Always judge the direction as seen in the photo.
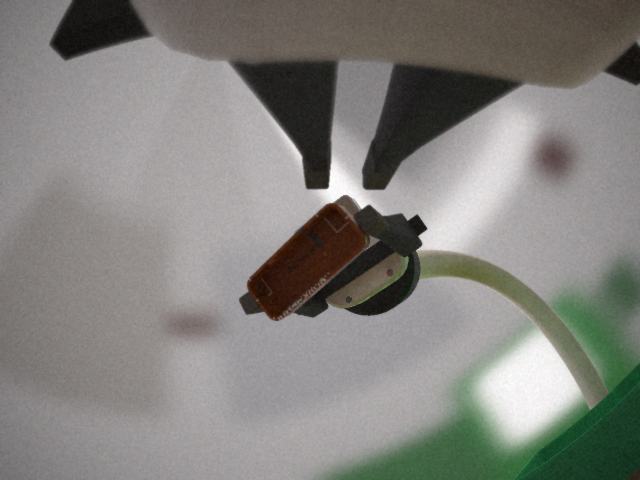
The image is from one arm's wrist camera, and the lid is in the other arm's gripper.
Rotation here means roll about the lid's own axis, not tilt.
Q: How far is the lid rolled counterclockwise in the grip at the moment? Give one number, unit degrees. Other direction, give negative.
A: 6.8
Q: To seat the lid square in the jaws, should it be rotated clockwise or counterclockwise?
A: Clockwise
